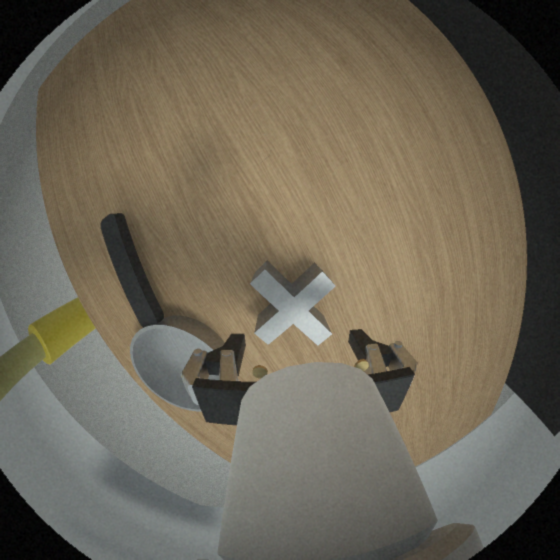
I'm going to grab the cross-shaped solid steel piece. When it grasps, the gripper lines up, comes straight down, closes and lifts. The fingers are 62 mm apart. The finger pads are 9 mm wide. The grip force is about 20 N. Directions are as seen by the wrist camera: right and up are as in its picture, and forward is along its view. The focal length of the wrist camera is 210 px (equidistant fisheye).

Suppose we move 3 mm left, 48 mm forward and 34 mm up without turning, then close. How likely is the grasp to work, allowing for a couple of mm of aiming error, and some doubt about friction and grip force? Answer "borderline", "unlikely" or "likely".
borderline
